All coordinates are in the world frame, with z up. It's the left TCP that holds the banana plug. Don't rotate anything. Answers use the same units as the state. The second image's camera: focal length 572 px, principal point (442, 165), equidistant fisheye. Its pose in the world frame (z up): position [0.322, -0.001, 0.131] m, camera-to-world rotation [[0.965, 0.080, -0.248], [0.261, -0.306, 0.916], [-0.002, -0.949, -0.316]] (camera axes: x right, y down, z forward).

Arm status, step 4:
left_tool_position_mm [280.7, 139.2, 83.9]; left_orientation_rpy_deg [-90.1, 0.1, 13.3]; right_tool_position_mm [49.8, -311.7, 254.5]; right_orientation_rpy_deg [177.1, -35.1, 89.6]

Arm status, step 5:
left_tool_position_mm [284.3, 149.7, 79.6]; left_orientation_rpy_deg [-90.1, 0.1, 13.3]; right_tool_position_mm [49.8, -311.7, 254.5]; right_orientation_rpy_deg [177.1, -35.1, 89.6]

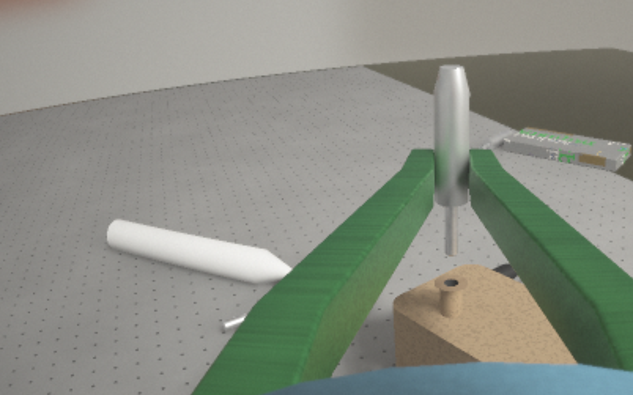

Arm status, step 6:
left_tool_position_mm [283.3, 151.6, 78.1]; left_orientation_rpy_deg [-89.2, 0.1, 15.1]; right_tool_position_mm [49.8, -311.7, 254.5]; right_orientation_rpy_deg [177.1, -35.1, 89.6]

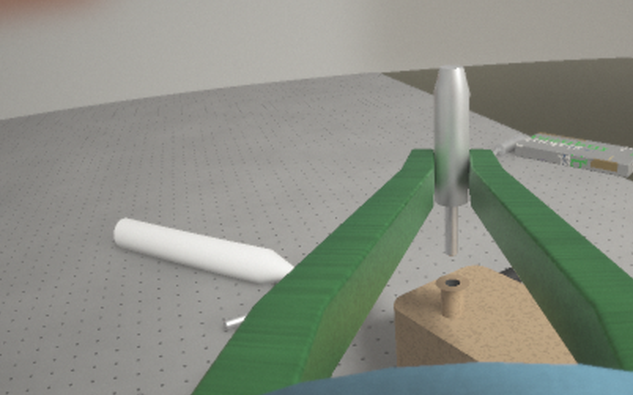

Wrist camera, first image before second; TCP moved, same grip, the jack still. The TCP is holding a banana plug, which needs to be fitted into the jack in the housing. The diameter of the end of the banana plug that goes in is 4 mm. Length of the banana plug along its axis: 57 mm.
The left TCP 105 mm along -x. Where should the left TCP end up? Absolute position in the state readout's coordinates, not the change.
[178.3, 151.6, 78.1]
